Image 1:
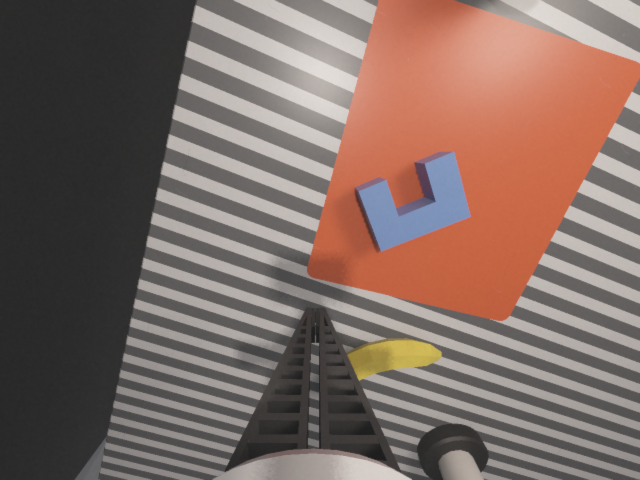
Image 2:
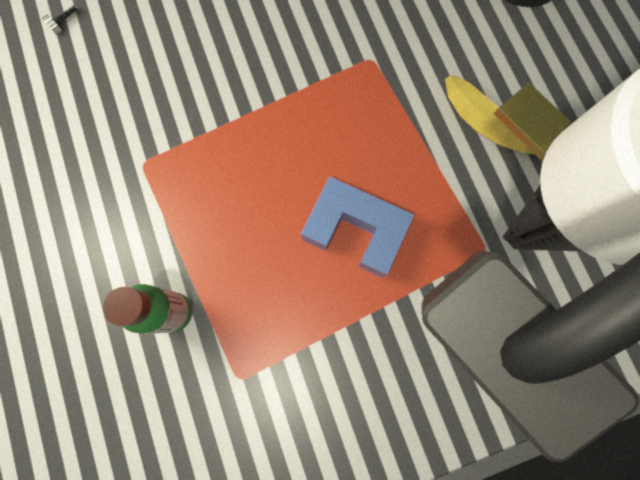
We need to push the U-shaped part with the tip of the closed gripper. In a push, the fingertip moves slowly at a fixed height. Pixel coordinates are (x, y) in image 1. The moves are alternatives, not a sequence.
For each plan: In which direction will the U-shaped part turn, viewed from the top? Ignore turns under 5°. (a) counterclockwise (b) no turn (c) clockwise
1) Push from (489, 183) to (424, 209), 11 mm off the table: c
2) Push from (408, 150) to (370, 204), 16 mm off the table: a
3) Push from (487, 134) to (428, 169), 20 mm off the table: a
